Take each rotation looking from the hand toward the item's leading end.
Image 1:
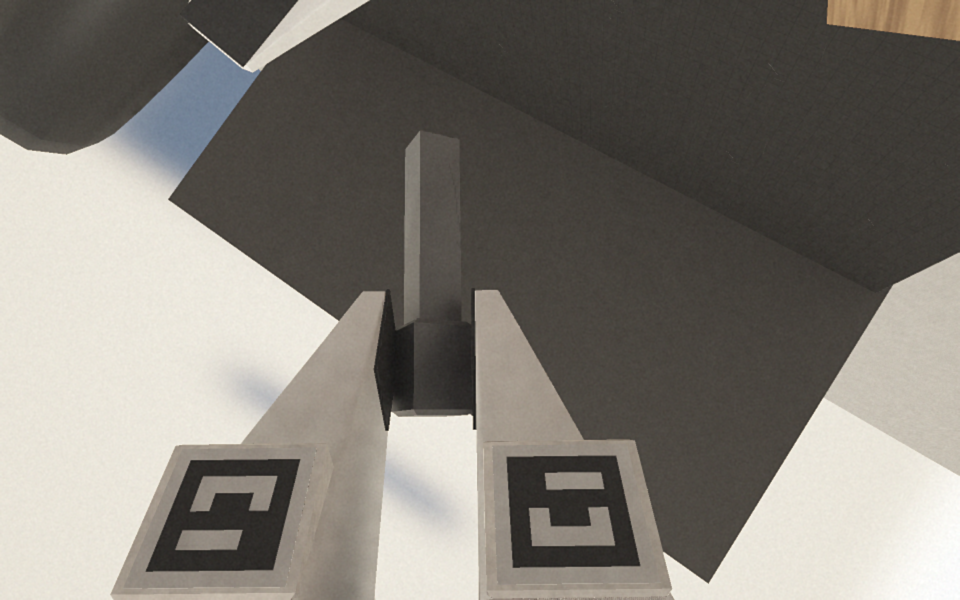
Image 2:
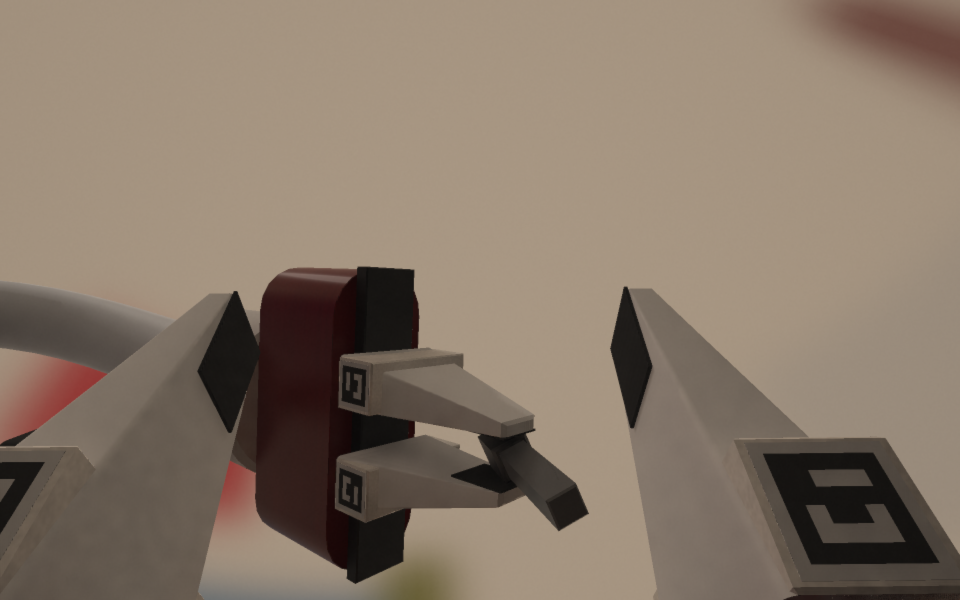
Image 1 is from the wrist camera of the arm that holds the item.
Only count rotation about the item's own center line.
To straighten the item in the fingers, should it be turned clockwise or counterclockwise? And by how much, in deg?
Counterclockwise, 27 degrees
